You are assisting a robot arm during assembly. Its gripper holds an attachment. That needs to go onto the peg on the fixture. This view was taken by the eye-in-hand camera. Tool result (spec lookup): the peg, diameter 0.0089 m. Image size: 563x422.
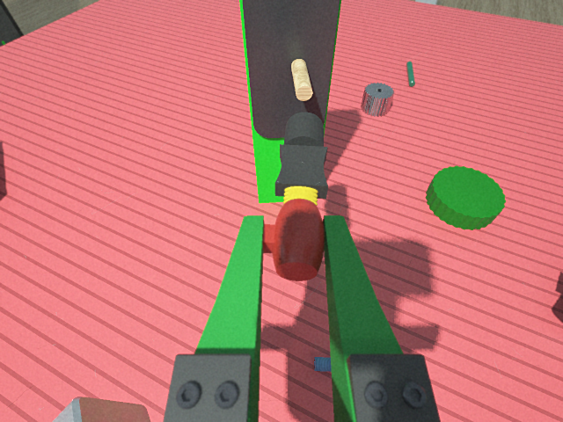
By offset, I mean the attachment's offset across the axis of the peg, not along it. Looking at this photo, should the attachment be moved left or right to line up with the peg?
It should be moved right.
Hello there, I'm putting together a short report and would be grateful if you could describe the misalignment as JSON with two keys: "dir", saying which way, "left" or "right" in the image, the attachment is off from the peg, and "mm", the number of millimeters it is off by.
{"dir": "left", "mm": 3.1}
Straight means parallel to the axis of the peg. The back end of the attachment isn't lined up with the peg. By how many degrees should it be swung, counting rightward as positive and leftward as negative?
+9°
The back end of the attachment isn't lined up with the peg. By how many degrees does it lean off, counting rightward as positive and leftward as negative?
-9°
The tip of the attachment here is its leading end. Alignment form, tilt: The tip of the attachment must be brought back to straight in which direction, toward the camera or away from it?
The tip must be brought back 2° toward the camera.
